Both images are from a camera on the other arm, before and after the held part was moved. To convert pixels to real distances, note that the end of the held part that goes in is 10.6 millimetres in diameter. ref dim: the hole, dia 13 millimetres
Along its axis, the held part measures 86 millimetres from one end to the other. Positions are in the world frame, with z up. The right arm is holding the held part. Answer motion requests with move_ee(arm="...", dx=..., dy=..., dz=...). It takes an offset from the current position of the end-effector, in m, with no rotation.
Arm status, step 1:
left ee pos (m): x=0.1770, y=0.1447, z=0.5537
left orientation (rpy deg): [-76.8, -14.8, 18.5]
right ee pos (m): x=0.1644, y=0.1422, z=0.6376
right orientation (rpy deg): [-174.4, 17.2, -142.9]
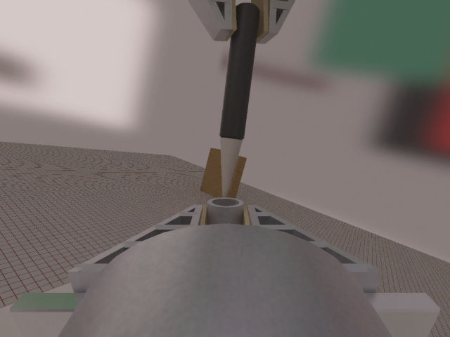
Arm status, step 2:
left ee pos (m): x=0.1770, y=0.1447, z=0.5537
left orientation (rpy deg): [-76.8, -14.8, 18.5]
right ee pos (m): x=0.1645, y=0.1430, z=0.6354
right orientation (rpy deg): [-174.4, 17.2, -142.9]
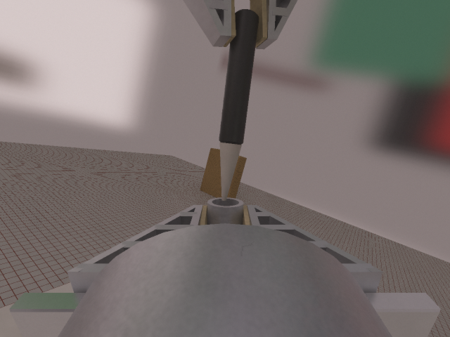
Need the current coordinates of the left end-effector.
x=0.1770, y=0.1447, z=0.5537
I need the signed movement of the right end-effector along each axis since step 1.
x=0.0001, y=0.0008, z=-0.0022
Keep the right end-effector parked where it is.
move_ee(arm="right", dx=0.0000, dy=0.0000, dz=0.0000)
